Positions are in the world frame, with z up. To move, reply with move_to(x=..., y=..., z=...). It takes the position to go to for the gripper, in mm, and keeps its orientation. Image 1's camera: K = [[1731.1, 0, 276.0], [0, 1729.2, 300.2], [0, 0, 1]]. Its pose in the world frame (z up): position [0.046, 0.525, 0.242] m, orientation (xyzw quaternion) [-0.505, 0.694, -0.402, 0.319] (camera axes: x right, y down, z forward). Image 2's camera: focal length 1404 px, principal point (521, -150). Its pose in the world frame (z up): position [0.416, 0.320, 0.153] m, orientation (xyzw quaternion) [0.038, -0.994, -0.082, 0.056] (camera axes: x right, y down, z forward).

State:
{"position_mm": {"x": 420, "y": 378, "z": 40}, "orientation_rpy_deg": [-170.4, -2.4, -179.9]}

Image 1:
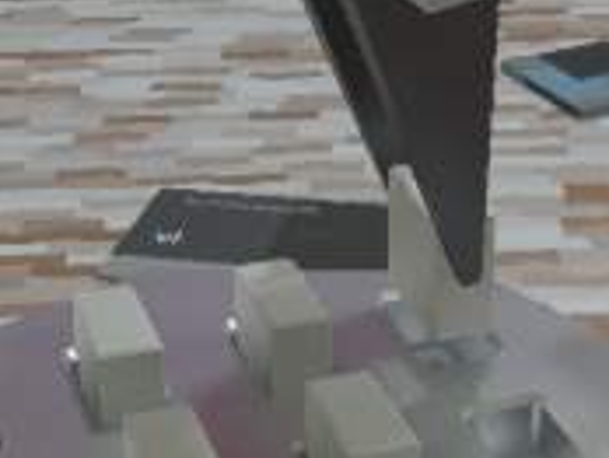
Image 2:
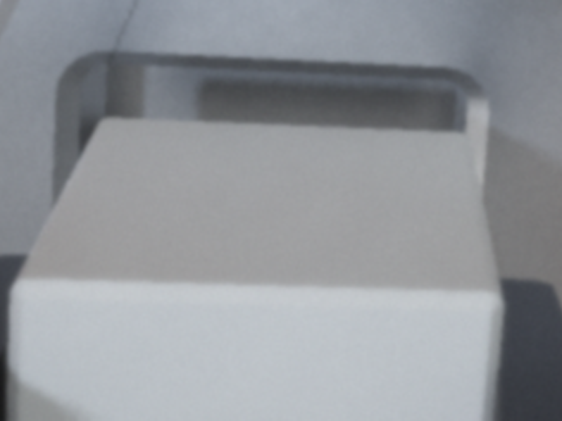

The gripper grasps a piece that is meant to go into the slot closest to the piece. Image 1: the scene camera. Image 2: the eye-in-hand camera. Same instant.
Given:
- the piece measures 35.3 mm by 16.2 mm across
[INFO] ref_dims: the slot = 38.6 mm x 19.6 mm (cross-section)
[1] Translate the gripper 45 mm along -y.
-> move_to(x=420, y=333, z=40)
